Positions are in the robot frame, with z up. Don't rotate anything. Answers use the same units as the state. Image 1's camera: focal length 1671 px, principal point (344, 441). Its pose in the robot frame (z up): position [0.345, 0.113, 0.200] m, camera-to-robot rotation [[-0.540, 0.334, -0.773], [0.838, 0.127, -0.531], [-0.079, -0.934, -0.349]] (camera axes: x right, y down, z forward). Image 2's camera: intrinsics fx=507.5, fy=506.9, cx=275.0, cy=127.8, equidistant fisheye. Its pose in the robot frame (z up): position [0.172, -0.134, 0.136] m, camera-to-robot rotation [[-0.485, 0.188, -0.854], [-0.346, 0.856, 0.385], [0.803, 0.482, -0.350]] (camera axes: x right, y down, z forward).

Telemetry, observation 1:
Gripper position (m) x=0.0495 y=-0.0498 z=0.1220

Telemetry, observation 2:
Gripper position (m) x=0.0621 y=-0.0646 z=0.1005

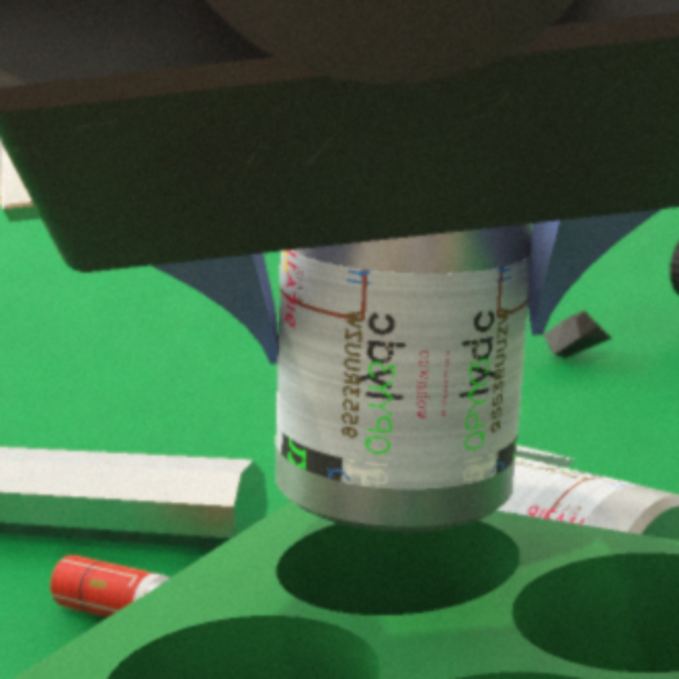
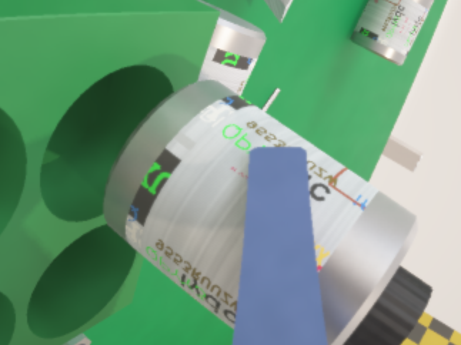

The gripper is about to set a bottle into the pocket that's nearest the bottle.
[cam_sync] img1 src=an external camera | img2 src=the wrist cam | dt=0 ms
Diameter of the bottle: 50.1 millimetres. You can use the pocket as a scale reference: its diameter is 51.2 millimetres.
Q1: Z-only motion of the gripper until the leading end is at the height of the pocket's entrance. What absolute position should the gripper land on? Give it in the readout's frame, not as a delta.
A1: x=0.0621 y=-0.0646 z=0.0874
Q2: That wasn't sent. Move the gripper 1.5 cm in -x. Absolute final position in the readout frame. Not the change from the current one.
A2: x=0.0471 y=-0.0646 z=0.1005
